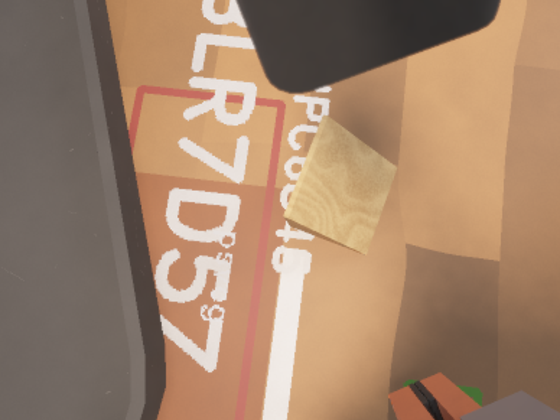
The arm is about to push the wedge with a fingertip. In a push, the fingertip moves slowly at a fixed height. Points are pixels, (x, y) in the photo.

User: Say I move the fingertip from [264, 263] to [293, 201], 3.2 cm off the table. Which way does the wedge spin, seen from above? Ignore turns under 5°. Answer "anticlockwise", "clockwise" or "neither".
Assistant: clockwise
